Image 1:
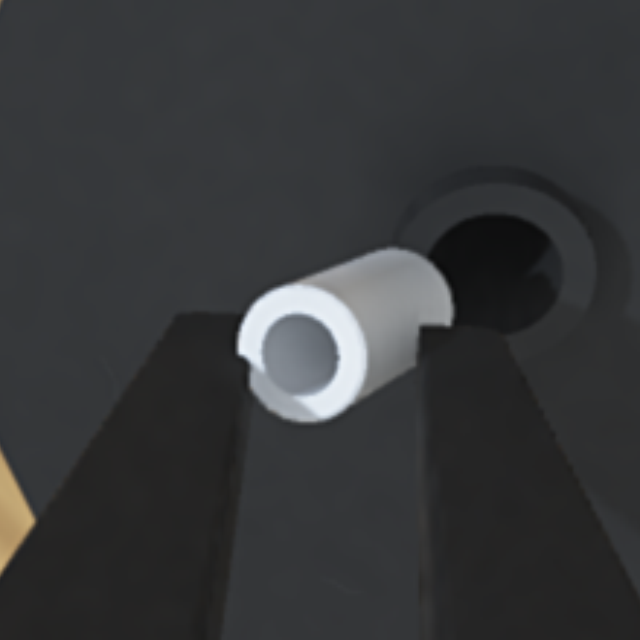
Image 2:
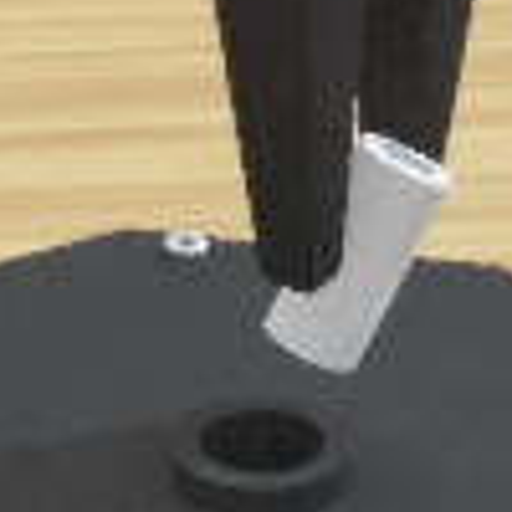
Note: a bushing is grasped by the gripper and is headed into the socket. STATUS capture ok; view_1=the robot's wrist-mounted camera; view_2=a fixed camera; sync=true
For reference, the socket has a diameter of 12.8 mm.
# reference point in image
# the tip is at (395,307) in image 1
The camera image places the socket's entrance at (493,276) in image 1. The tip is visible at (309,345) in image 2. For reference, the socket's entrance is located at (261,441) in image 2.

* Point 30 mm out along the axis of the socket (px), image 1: (518,470)
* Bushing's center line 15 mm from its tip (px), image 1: (332,338)
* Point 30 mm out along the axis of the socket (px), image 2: (262,164)
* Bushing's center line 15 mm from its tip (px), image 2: (376,216)
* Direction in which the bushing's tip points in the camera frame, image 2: [-0.45, 0.81, 0.36]
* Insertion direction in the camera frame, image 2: [-0.02, 0.83, 0.56]
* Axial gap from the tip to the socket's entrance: 7 mm
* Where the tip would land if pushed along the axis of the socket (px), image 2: (308,404)
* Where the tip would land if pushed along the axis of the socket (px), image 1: (395,270)
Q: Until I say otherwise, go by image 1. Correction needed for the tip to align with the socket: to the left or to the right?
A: Right
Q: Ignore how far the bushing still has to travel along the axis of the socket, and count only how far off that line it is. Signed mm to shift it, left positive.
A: -9 mm
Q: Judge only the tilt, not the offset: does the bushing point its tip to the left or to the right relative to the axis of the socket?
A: Right
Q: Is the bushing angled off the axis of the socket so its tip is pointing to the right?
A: Yes
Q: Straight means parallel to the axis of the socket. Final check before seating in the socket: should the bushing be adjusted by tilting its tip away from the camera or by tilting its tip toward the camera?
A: It should be adjusted by tilting its tip 21° toward the camera.
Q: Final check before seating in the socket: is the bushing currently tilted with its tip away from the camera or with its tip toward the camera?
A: It is tilted with its tip 21° away from the camera.
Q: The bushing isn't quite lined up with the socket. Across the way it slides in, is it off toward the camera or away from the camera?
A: toward
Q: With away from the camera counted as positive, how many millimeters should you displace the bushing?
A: 1 mm
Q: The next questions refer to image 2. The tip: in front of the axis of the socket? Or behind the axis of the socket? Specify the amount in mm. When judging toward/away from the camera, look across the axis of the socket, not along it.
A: 8 mm behind
